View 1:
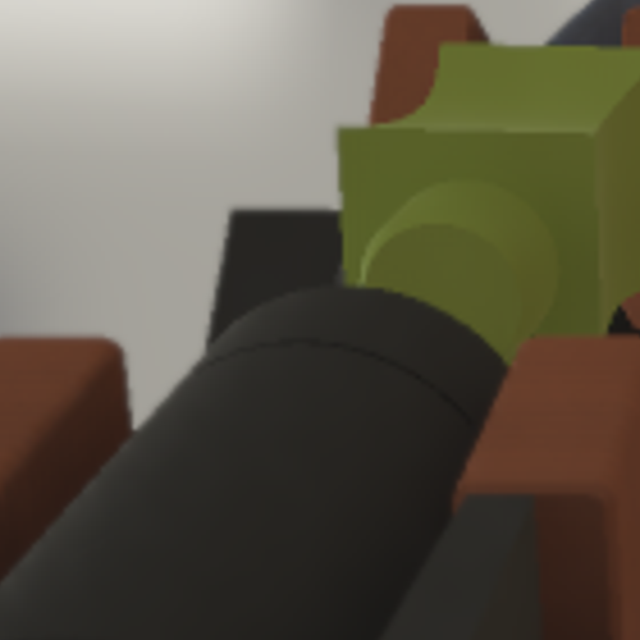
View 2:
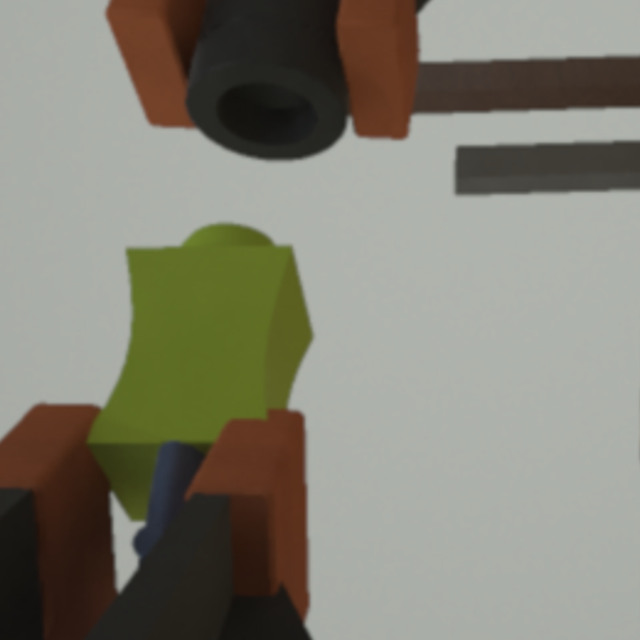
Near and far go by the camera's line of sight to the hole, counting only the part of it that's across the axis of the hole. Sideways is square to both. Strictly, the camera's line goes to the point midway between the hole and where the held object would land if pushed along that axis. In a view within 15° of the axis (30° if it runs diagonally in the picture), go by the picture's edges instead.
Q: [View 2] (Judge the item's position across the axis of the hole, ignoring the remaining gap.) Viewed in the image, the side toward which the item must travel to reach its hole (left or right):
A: Right
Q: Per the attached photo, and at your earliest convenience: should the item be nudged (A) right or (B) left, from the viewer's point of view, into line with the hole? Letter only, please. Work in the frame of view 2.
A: A
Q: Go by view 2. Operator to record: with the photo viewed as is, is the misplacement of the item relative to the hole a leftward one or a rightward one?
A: Leftward
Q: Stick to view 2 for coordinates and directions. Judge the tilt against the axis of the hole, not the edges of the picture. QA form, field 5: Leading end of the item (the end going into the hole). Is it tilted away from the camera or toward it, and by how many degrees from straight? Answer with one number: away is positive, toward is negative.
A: 3°
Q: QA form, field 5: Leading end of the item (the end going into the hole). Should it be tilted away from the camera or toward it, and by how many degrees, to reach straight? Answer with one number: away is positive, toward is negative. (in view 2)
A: -3°
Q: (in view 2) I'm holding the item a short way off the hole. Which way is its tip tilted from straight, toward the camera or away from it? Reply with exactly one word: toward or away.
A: away
